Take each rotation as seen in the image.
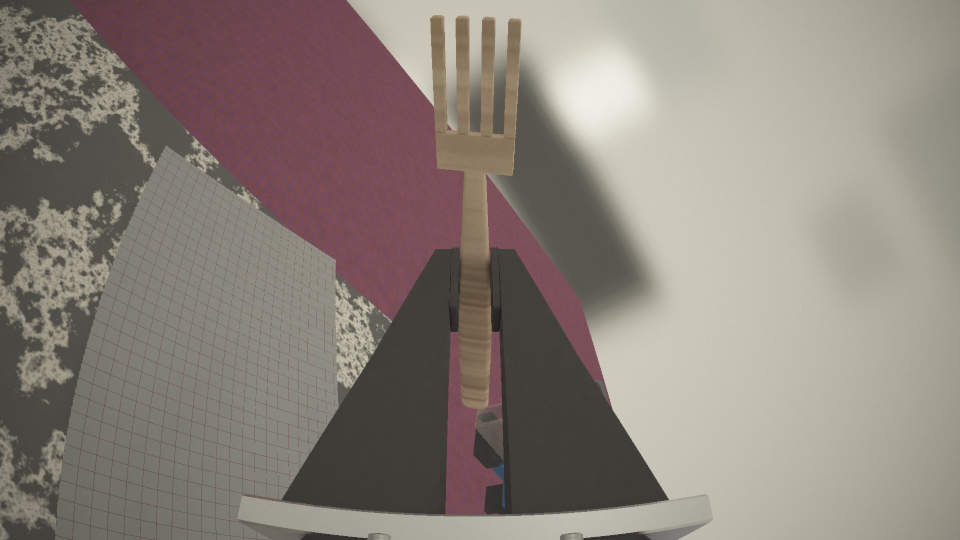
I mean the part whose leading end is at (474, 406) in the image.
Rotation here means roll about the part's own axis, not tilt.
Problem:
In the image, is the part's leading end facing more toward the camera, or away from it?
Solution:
away
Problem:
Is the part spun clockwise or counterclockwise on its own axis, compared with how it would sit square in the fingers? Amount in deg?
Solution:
clockwise, 10 degrees
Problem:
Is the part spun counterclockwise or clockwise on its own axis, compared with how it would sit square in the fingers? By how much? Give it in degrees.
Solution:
clockwise, 10 degrees
